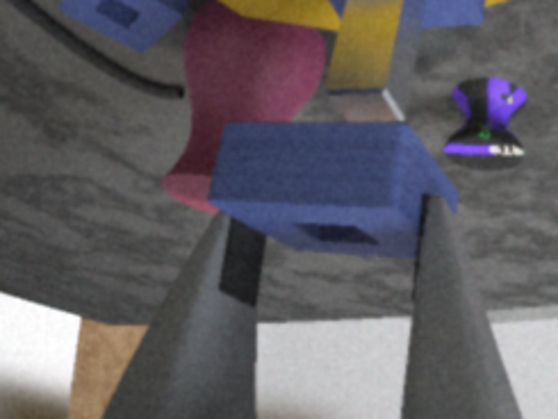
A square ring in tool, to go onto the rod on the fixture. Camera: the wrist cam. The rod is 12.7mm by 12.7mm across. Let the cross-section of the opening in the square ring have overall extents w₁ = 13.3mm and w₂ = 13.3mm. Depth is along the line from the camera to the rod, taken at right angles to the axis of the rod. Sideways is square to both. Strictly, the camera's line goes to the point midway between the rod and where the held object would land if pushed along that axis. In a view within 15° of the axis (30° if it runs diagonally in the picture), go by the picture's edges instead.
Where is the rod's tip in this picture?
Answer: [364, 108]
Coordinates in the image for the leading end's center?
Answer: [347, 160]
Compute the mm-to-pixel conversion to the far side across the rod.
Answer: 2.3
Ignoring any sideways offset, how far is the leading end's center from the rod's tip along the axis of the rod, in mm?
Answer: 12.0 mm
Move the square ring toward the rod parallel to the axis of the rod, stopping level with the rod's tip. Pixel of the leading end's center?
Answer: [358, 102]
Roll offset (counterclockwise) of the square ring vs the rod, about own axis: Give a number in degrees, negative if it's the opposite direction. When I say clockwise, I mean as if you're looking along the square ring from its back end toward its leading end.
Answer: 0
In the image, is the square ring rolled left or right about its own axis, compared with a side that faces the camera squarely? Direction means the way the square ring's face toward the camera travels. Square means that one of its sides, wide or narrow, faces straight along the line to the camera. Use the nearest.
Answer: Left
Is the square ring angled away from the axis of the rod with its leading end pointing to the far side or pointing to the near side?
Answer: Near side
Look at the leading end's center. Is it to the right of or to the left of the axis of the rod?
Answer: Left
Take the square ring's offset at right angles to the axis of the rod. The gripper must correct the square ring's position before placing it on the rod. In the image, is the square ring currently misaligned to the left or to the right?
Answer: To the left
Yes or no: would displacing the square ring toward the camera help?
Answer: No
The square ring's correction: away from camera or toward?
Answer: Away from the camera.
